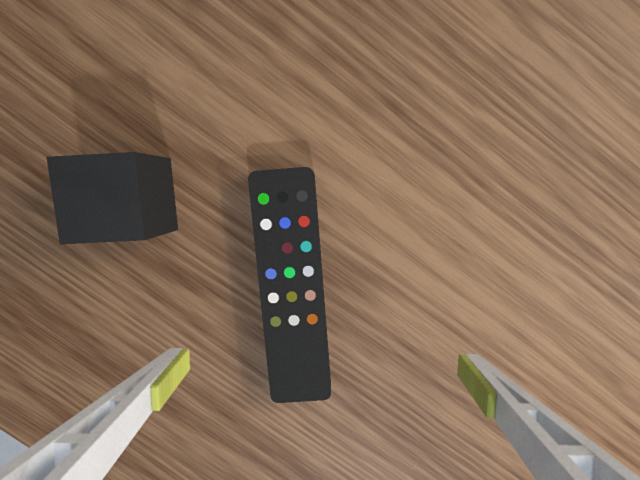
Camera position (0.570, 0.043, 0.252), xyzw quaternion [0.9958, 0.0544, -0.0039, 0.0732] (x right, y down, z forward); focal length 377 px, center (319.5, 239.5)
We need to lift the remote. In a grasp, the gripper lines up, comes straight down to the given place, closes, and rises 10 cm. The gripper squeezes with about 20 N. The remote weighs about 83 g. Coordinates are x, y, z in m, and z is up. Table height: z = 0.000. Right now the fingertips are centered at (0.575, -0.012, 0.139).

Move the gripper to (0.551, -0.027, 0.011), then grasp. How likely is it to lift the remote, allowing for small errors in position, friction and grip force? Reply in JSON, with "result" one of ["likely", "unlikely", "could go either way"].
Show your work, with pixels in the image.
Open fingertips: (222, 287) and (350, 289)
Their height above the table: 0.011 m
Way in: clear.
The fingers overlap it by 0.005 m from their tips.
Width at the pads: 0.041 m
Once gripped, the pads press on it about 5° from head-on.
Weight: about 83 g
Center of mass: (292, 287), 0.001 m horizontally from the middle of where it's gripped
The pads can hold that.
Answer: {"result": "likely"}
